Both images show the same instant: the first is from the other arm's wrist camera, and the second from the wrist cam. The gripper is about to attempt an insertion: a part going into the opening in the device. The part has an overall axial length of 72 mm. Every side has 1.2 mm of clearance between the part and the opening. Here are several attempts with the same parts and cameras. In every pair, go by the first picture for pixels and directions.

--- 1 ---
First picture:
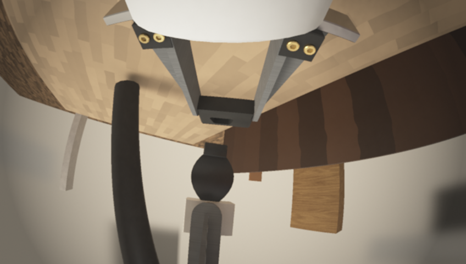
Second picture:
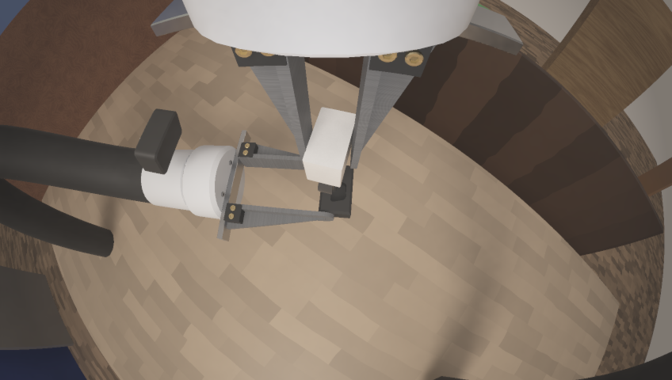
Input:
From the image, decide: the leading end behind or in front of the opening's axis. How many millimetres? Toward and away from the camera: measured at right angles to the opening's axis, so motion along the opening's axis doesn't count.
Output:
In front, 6.4 mm
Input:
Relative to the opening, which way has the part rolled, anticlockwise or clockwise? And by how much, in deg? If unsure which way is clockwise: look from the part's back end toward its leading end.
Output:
Clockwise, 10 degrees
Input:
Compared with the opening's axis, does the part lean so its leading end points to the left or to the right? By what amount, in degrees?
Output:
0 degrees
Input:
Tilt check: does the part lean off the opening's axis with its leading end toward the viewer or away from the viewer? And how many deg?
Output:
0 degrees
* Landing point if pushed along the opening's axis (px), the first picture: (218, 118)
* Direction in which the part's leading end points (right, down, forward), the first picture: [0.09, -0.94, 0.32]

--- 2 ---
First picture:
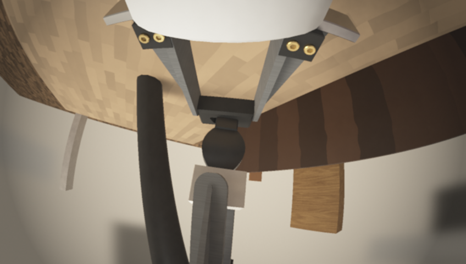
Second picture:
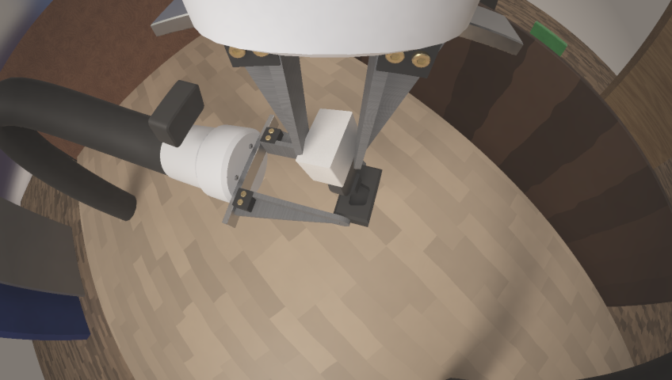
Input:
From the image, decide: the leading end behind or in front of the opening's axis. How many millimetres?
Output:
In front, 7.2 mm
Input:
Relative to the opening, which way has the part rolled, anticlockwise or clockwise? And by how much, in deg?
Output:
Clockwise, 4 degrees
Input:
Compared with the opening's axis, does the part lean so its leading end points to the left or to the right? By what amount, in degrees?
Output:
Right, 2 degrees
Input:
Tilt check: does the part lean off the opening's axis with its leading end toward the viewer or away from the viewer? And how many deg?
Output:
Away, 12 degrees
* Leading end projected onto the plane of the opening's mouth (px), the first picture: (227, 118)
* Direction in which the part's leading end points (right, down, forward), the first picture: [0.10, -0.86, 0.51]
